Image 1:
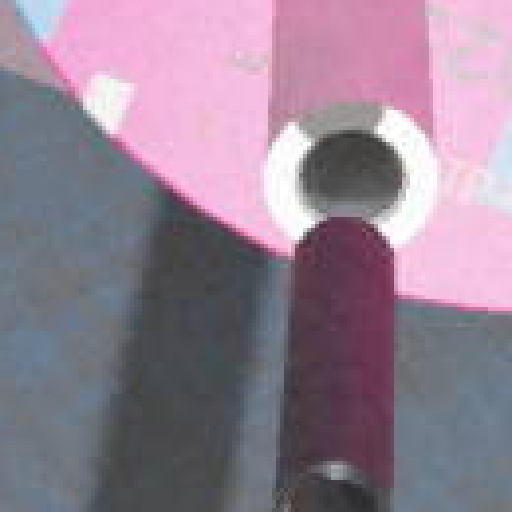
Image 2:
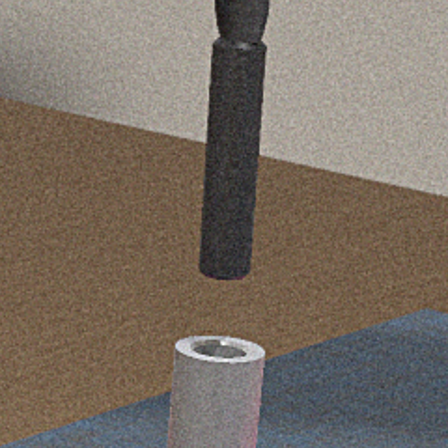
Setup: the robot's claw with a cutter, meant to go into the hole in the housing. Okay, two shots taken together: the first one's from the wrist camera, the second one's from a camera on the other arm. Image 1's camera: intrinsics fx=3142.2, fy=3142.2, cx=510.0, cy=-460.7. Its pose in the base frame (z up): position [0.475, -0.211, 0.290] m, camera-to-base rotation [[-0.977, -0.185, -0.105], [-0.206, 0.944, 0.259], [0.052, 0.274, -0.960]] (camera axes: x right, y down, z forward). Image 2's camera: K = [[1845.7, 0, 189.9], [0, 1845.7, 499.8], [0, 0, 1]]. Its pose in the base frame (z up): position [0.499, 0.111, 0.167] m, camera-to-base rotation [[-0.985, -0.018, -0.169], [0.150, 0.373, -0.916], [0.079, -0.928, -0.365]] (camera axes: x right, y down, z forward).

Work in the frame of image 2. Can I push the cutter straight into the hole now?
Yes. It's lined up and straight, so guide it straight in.
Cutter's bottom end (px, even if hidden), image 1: (344, 257)
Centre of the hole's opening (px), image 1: (351, 180)
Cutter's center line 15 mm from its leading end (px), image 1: (338, 382)
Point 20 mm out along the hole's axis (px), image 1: (352, 334)
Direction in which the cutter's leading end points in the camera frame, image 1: [-0.03, -0.28, 0.96]
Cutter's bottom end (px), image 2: (224, 274)
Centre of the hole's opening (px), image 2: (220, 348)
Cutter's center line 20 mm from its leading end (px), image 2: (234, 116)
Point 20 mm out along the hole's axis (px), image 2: (233, 195)
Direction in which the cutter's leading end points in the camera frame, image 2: [-0.06, 0.92, 0.38]
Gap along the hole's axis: 9.9 mm
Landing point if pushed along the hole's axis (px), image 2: (217, 349)
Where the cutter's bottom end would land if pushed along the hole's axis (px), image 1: (344, 184)
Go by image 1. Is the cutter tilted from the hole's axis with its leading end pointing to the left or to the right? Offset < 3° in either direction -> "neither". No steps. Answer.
neither
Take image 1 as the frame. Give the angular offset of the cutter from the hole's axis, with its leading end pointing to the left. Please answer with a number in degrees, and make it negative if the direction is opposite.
-1.4
